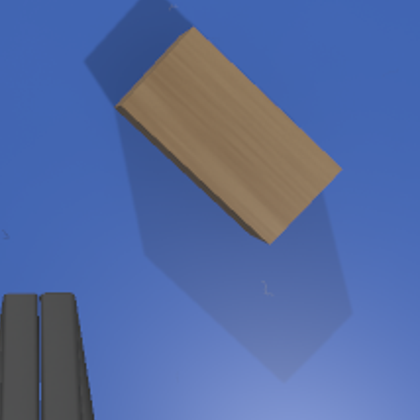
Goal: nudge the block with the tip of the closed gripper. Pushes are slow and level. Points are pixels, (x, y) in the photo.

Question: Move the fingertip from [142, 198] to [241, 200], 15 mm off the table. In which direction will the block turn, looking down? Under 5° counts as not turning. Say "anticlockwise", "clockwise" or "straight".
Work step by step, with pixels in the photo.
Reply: In the photo, it goes mostly right.
The center of mass is at [223, 137].
The push's line passes below the center of mass.
Pushing right, below the center of mass, turns it counterclockwise.
Answer: anticlockwise
